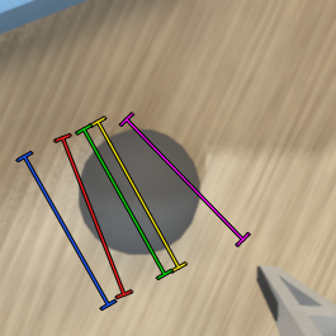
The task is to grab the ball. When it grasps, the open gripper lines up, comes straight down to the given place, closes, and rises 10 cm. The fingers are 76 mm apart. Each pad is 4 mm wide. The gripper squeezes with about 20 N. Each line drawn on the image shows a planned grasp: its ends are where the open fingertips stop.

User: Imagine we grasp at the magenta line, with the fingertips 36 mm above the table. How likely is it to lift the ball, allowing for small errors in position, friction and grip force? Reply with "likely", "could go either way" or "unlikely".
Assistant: unlikely
